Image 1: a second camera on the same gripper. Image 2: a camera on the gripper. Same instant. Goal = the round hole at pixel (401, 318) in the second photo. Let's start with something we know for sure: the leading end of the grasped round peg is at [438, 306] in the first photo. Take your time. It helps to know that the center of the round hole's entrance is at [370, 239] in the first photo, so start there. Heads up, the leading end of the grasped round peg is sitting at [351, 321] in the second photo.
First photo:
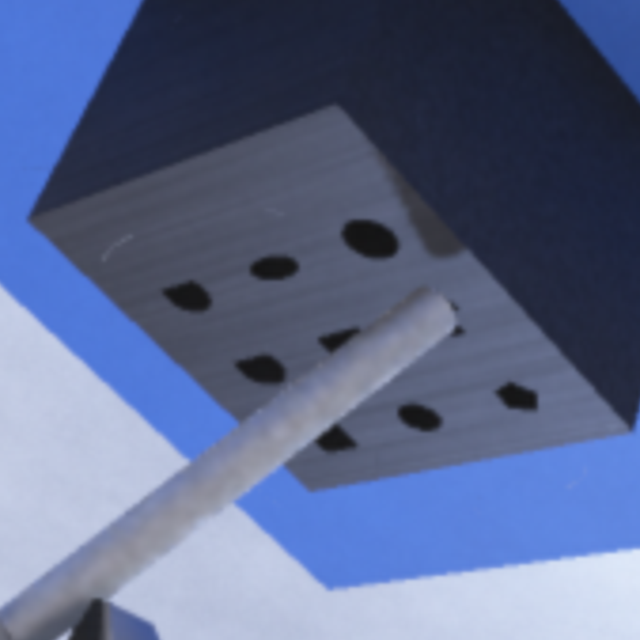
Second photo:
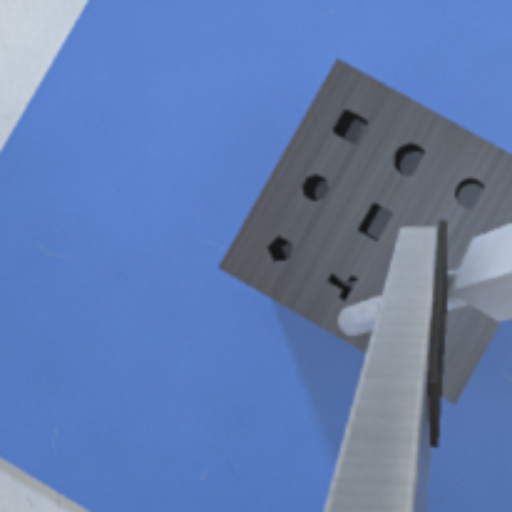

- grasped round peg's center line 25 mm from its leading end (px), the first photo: [237, 462]
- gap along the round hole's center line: 3.7 mm
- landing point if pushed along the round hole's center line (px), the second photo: [354, 320]
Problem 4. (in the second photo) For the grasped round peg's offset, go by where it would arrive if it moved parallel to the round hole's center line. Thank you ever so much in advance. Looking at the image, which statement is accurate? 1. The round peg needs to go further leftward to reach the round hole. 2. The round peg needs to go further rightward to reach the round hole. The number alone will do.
2
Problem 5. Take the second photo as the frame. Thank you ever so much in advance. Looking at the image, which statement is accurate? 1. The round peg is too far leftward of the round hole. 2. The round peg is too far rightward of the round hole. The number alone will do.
1
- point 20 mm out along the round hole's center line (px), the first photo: [303, 409]
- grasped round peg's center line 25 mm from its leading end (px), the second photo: [407, 303]
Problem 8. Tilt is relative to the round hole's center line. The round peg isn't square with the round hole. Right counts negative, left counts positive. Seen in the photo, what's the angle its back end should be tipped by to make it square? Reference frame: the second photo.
26.5°
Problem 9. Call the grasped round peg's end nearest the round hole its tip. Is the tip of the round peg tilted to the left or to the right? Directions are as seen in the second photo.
The tip is tilted to the left.
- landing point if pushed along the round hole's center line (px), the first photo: [449, 276]
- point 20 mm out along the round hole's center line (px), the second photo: [390, 324]
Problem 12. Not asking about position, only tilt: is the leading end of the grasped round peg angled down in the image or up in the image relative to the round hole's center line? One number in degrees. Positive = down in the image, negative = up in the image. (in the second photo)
8.4
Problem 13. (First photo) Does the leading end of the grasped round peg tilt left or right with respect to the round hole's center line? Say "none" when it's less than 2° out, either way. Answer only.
right
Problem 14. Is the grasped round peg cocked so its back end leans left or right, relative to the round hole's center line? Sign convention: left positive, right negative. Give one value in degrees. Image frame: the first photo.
27.7
